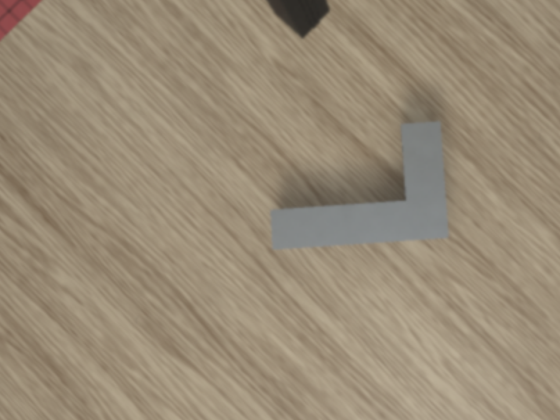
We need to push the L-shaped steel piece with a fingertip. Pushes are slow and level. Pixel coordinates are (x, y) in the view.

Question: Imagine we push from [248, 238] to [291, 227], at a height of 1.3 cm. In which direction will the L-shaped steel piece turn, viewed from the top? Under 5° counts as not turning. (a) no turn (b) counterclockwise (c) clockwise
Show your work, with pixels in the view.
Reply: In the view, it goes mostly right.
The center of mass is at [379, 204].
The push's line passes through the center of mass.
Pushing right, through the center of mass, slides it with almost no turn.
Answer: a
